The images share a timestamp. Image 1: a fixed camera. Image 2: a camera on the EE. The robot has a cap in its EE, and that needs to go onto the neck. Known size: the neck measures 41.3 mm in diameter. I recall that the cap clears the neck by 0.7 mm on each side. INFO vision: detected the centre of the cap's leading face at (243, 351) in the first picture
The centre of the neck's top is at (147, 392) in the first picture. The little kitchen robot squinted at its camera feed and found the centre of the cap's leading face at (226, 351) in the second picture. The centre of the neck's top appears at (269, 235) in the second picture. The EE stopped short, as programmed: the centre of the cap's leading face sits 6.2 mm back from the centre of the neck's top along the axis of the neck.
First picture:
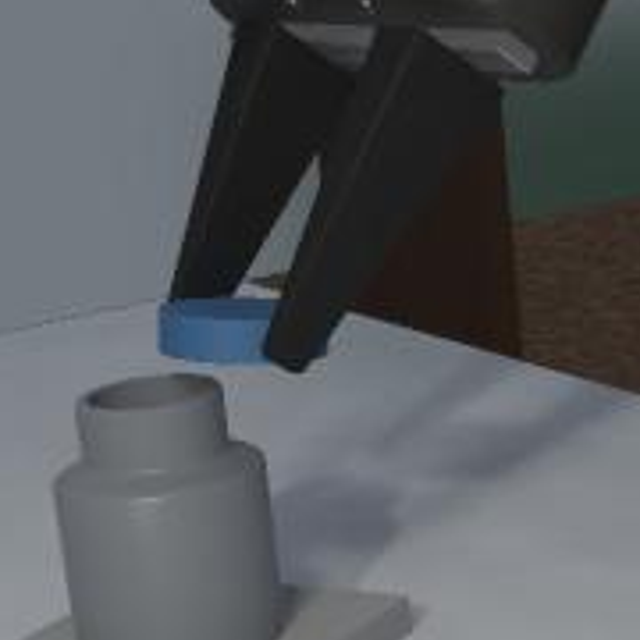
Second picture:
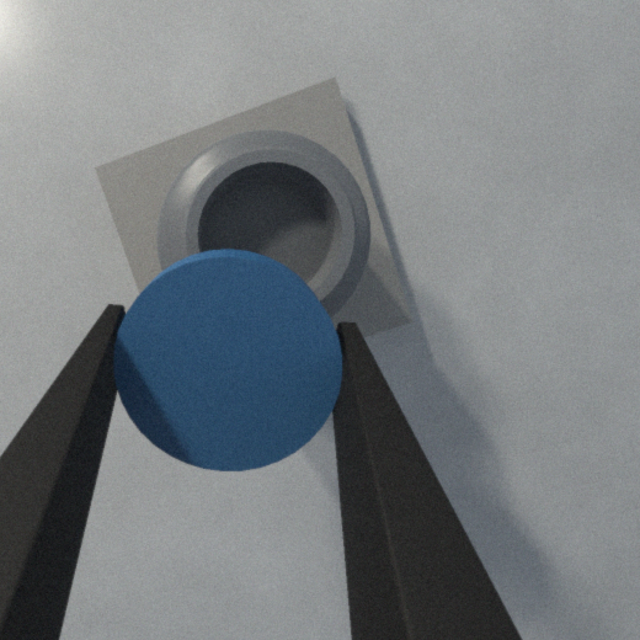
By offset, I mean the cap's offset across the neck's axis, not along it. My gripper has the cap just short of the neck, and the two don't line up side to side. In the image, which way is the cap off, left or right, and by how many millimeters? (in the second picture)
Left, 9.8 mm

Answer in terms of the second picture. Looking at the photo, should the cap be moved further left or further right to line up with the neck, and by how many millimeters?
Further right, 9.8 mm

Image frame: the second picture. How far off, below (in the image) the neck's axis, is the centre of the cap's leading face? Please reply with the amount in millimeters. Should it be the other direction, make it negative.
26.8

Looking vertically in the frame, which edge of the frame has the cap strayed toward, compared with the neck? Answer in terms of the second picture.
The bottom edge

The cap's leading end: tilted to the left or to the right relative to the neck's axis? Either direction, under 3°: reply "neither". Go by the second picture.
neither

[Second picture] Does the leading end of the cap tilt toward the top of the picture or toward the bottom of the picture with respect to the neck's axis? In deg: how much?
Up, 9°

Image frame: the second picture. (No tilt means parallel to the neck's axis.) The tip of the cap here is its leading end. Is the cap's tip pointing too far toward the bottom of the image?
No
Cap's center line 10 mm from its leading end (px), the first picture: (244, 315)
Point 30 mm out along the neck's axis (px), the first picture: (132, 285)
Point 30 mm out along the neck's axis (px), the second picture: (284, 226)
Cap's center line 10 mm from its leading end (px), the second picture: (225, 366)
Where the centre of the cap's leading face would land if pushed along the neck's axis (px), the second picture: (226, 346)
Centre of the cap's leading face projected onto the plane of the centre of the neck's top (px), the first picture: (246, 373)

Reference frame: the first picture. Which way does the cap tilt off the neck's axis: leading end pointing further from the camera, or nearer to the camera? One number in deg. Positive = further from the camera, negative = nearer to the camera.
-4

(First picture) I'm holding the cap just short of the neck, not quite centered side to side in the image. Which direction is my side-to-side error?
Rightward.

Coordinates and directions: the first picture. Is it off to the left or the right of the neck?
right
